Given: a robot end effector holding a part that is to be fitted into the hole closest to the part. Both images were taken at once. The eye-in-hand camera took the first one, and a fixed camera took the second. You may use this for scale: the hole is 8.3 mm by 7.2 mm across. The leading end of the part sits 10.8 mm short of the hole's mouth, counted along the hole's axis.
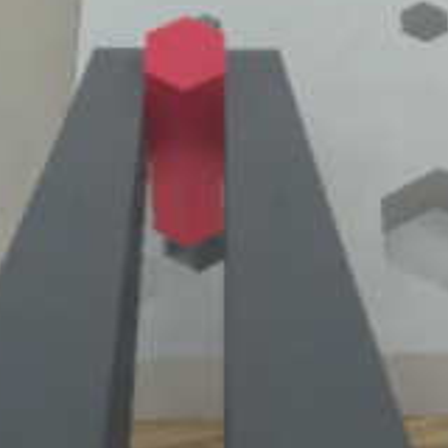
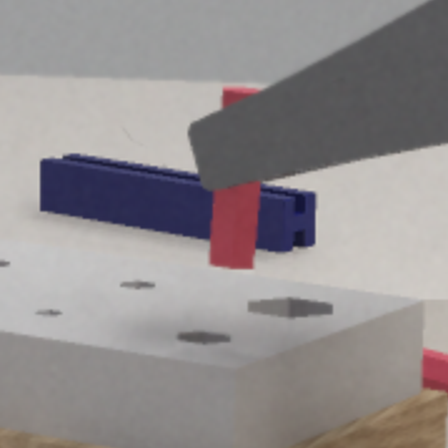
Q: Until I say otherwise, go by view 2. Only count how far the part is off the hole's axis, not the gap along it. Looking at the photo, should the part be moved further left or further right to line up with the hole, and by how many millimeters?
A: Further left, 3 mm
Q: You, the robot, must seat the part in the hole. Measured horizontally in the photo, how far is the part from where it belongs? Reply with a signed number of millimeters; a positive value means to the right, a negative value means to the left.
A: +3 mm
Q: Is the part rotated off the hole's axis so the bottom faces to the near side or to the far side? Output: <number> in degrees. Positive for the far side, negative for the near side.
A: -3
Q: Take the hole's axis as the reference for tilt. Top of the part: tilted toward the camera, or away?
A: Away
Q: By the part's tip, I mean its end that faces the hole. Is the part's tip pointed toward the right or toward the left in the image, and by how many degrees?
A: Toward the left, 3°
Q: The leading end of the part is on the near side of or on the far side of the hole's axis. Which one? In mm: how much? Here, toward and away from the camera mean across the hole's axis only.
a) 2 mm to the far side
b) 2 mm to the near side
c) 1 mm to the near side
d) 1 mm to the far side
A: b
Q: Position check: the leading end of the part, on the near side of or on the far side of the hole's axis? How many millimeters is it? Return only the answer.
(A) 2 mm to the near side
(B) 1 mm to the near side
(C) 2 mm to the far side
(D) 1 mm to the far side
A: A
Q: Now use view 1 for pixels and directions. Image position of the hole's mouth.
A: (200, 233)
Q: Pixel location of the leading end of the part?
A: (187, 212)
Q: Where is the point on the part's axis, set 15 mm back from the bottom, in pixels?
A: (186, 119)
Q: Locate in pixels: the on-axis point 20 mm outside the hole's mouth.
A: (183, 116)
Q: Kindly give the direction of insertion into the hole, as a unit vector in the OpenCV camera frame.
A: [0.06, 0.61, 0.79]
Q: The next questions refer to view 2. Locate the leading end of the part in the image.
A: (231, 265)
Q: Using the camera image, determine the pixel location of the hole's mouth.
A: (204, 337)
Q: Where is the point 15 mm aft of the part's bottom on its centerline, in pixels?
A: (239, 156)
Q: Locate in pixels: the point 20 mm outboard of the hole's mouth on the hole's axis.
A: (208, 195)
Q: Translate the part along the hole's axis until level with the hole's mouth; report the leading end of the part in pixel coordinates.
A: (228, 341)
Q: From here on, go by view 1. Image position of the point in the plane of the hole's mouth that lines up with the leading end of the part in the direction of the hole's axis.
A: (196, 271)
